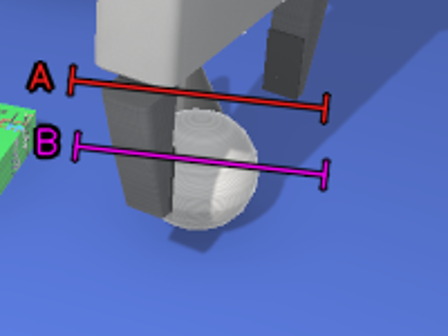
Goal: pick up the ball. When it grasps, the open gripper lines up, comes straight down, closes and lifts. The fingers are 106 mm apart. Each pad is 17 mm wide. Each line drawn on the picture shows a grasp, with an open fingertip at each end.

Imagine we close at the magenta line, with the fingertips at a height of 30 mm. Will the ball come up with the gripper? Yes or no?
Yes
